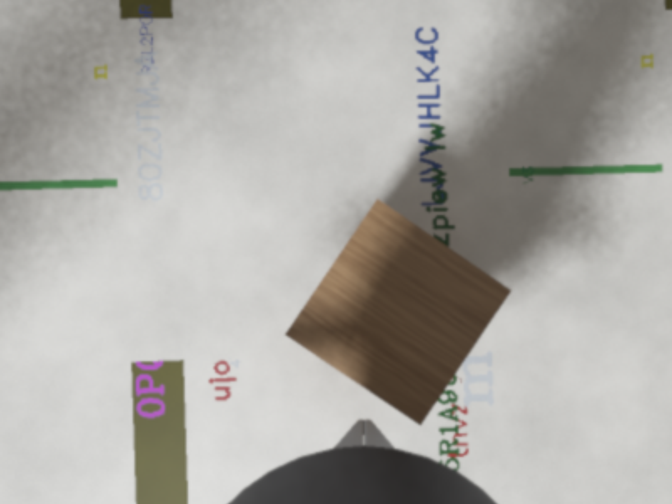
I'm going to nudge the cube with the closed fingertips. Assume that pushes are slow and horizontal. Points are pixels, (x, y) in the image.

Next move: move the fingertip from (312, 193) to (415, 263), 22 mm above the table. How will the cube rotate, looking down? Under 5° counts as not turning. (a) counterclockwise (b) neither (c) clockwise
c
